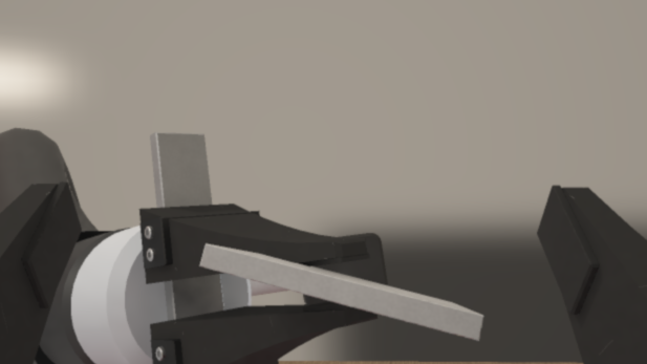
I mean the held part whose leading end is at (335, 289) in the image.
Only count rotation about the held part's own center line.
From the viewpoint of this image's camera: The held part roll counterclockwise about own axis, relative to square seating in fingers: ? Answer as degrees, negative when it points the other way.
-21.8
